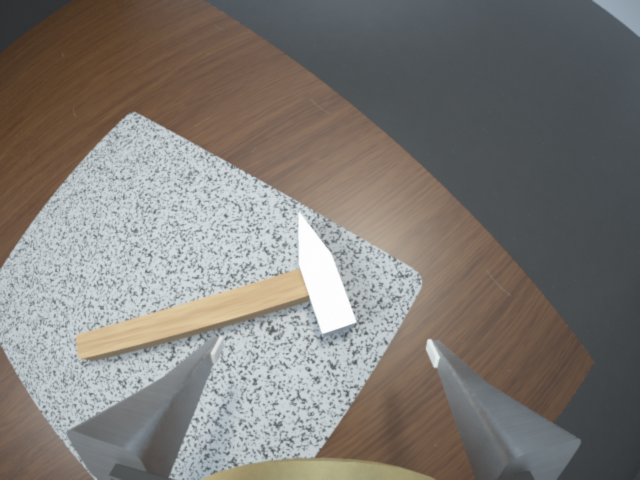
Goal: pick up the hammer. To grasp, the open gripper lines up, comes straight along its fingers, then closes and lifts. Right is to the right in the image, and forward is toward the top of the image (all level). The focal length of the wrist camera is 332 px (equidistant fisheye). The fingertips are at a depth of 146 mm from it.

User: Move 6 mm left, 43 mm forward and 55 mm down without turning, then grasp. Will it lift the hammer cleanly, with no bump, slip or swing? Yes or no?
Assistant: No

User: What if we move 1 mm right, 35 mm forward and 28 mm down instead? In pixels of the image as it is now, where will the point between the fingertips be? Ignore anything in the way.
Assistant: [327, 288]

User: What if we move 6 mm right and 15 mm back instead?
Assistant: [338, 377]

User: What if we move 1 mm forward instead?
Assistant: [325, 343]

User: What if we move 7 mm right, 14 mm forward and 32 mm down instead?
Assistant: [337, 327]
